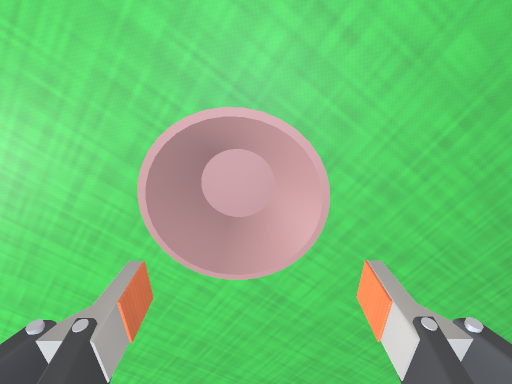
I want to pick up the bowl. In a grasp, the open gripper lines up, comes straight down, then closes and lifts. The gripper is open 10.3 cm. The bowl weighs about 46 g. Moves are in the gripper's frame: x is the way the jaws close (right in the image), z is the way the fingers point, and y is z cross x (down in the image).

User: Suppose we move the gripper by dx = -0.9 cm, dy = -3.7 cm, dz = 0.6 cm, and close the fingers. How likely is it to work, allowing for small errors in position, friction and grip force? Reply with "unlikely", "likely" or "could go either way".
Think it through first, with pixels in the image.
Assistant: Open fingertips: [118, 208] and [348, 207]
Their height above the table: 3.3 cm
Way in: clear.
Between the pads: nothing. They close 0.3 cm short of it.
Answer: unlikely

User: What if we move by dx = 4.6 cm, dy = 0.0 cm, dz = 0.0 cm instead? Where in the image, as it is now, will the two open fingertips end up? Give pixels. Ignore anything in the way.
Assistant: [243, 279] and [453, 278]

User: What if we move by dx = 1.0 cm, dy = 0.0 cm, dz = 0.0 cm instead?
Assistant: [170, 280] and [380, 279]
